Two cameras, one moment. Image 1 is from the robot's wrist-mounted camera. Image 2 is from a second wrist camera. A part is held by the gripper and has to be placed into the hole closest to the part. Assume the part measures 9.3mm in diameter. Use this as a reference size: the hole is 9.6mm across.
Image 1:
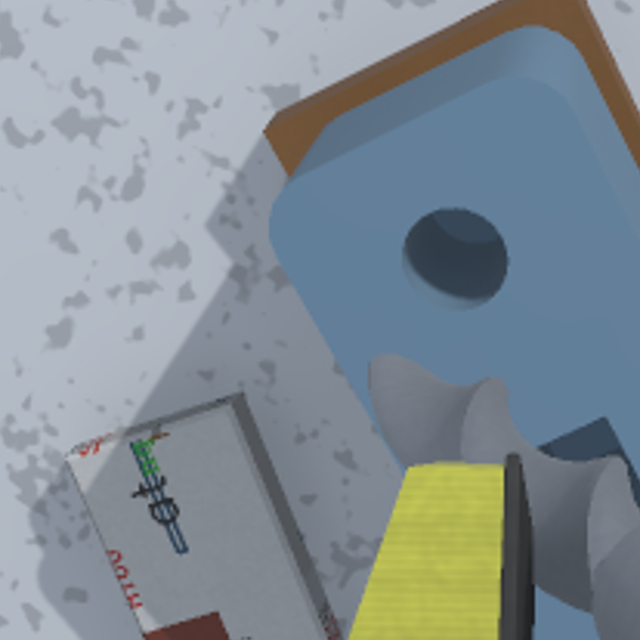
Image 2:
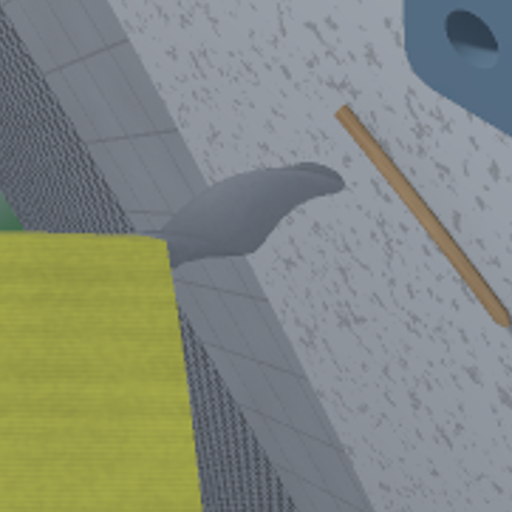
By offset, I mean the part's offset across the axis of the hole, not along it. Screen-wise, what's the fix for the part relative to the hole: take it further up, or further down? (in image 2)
Take it further up on the screen.
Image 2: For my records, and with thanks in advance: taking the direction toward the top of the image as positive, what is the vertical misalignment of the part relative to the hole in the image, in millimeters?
-1 mm
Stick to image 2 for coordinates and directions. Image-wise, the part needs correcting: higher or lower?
Higher
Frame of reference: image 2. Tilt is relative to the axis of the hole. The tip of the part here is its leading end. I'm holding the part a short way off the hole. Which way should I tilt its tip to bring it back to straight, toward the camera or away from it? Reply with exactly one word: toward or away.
toward
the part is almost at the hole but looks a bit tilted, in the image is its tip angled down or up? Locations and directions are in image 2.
its tip is angled down.
